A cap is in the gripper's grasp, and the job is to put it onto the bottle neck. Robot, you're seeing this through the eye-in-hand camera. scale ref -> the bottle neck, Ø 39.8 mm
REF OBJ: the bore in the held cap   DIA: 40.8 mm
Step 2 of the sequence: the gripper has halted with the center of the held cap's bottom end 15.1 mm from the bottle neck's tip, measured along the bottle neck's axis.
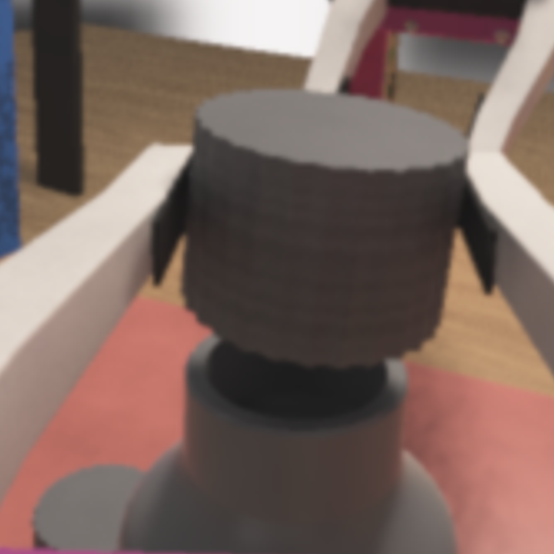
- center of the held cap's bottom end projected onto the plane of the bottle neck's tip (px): [307, 374]
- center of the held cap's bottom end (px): [310, 295]
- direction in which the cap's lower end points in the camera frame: [-0.11, 0.96, 0.24]
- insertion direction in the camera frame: [-0.04, 0.97, 0.23]
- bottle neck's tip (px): [296, 365]
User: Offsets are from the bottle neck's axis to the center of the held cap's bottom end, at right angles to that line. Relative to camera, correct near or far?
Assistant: Far
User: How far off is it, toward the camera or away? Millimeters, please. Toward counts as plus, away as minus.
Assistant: +3 mm
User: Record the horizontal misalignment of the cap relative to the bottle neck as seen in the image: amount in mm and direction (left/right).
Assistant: 2 mm right
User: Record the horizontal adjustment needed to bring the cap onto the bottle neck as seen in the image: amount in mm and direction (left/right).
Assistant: 2 mm left
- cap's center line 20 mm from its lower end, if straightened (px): [316, 184]
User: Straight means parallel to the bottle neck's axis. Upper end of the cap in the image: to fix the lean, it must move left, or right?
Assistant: left
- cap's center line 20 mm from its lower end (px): [324, 185]
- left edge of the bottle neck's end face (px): [189, 359]
